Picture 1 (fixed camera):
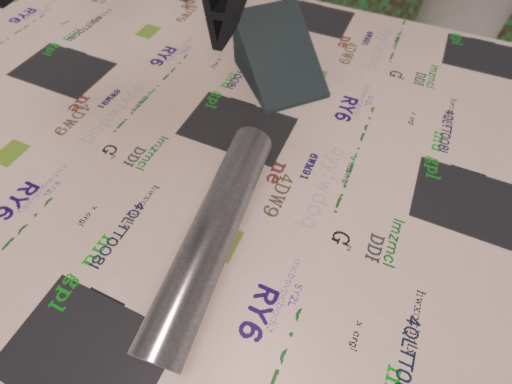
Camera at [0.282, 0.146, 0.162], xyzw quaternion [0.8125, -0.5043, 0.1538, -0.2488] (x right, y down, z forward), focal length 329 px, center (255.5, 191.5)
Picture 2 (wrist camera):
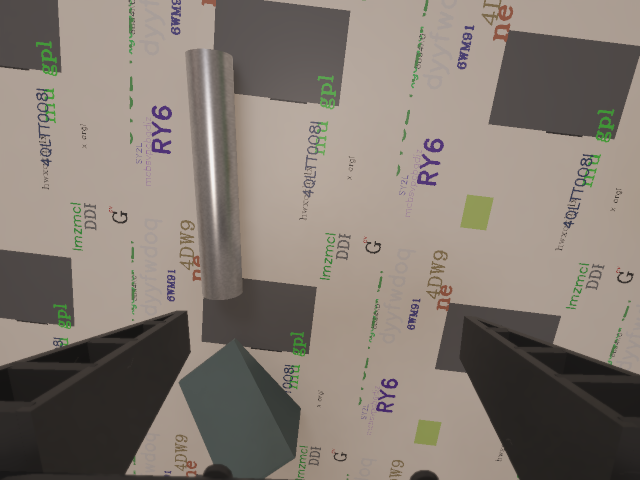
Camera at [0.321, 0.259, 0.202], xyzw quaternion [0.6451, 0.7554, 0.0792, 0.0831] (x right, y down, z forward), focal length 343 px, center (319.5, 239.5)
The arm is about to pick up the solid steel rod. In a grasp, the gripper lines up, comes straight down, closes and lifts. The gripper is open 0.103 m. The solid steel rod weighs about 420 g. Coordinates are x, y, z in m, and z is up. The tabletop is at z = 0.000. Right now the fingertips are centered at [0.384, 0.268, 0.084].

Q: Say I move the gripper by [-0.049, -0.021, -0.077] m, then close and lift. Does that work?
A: No

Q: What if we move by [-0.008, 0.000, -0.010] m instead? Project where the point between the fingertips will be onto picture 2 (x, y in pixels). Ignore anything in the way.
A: [327, 304]

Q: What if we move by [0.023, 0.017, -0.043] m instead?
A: [350, 338]
